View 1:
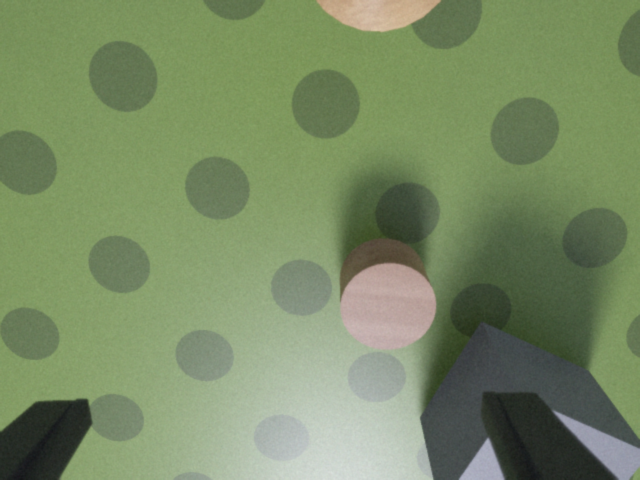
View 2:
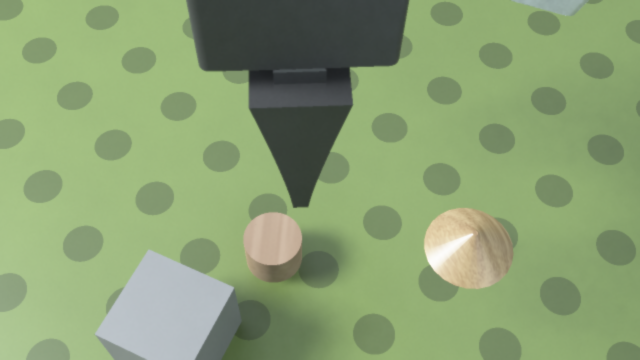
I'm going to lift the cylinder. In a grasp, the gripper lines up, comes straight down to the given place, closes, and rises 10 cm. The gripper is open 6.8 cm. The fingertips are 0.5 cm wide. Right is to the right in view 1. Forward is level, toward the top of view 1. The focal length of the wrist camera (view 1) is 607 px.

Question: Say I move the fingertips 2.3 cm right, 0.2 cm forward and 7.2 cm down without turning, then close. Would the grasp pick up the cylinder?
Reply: No

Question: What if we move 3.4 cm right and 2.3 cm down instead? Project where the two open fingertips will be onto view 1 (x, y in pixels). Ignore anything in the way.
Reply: (290, 347) and (618, 340)

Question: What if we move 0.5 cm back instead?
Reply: (95, 434) and (478, 428)

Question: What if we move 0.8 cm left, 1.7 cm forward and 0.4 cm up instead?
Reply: (17, 335) and (442, 326)

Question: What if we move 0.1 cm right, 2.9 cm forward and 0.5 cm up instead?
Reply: (63, 265) and (516, 254)

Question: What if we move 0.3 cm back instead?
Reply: (92, 423) and (478, 417)
